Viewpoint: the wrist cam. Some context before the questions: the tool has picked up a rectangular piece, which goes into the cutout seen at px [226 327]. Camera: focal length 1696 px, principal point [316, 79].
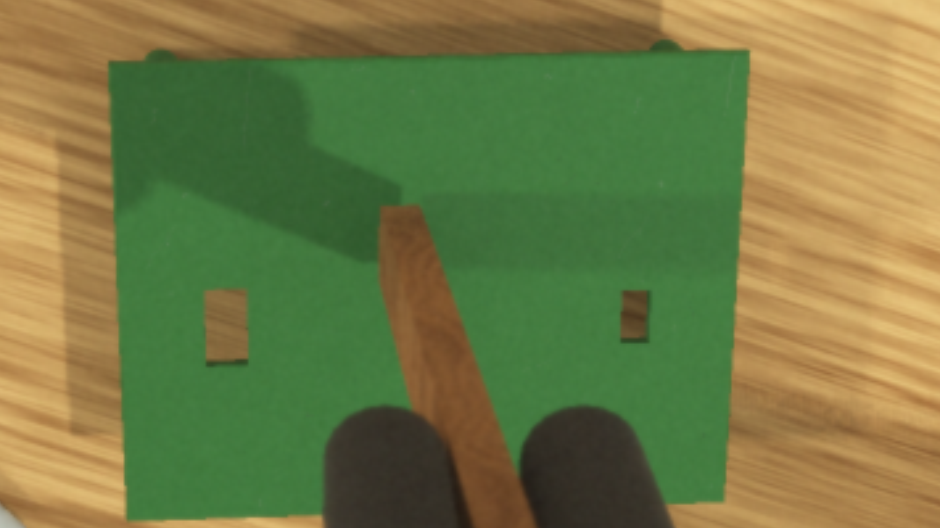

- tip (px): [398, 242]
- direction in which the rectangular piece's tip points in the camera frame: [-0.07, -0.27, 0.96]
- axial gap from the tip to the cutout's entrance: 4 mm
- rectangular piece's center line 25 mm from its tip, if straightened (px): [421, 321]
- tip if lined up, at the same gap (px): [226, 341]
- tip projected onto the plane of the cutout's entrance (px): [395, 231]
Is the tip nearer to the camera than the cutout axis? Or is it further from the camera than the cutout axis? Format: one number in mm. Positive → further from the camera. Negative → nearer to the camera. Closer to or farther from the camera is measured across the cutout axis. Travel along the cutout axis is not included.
-10
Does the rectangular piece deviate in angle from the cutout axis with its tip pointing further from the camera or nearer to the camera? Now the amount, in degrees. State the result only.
1 degree nearer
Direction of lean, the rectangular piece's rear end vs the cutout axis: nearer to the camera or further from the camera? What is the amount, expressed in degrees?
1 degree further
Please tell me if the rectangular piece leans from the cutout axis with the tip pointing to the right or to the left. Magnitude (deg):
1 degree left
